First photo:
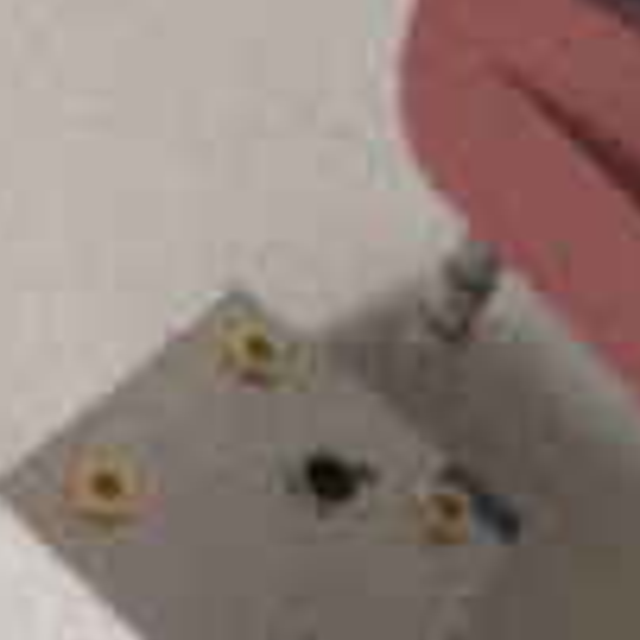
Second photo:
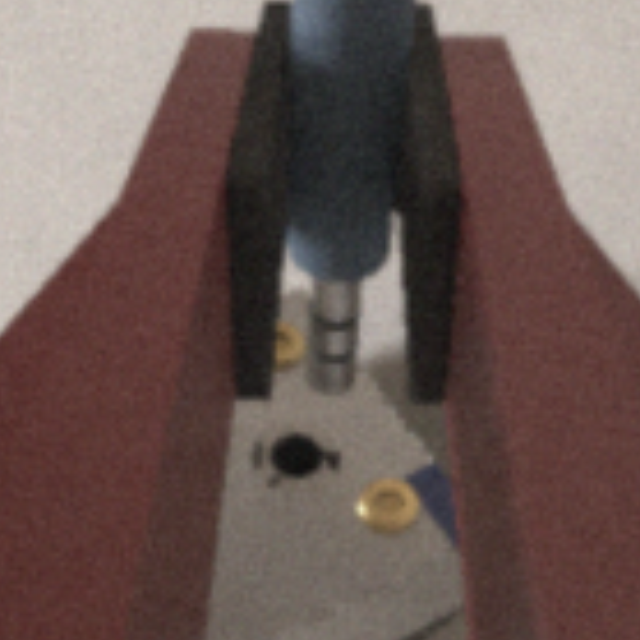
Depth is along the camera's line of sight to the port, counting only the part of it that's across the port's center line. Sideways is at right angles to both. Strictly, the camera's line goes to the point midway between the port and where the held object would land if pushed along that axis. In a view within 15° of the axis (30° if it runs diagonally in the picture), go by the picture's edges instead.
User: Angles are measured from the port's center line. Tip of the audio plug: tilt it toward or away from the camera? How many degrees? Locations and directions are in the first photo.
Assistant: Away, 4°
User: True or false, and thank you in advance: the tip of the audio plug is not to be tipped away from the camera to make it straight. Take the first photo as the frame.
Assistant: False
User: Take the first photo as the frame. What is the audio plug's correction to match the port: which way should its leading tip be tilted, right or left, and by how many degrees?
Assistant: Left, 5 degrees
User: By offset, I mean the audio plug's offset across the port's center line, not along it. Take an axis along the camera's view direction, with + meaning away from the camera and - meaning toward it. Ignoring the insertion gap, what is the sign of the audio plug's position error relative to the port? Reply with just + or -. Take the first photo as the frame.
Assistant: +
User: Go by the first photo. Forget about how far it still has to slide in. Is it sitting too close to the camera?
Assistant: No
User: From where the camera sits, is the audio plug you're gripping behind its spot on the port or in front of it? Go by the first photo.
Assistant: Behind
